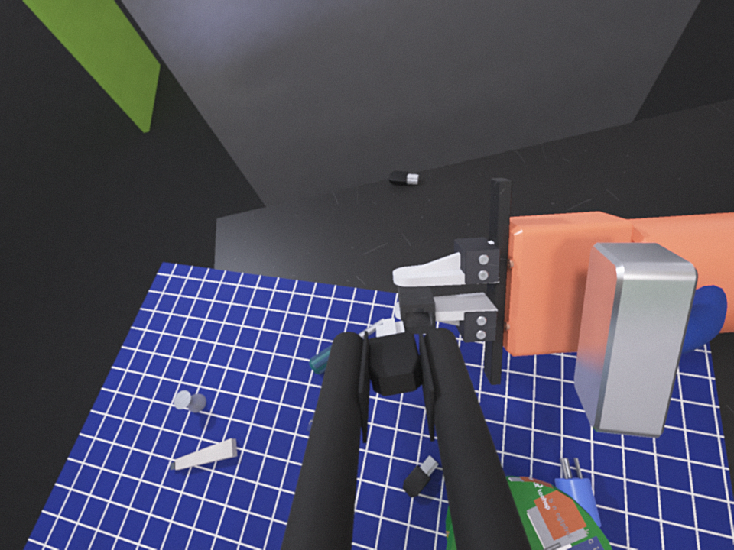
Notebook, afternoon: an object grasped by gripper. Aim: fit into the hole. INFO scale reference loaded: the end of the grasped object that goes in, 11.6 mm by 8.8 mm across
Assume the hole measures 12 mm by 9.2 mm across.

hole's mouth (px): (418, 319)
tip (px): (390, 329)
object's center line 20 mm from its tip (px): (393, 352)
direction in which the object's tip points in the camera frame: [-0.01, -0.30, 0.96]
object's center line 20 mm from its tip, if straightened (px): (391, 354)
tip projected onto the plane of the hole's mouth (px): (390, 322)
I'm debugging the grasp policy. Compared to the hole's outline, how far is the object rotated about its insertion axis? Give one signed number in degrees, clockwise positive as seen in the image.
-8°
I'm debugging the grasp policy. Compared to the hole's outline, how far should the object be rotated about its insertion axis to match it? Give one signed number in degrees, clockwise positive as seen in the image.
8°
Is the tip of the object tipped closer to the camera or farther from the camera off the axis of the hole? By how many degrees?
1 degree farther
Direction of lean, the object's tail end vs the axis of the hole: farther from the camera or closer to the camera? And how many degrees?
1 degree closer
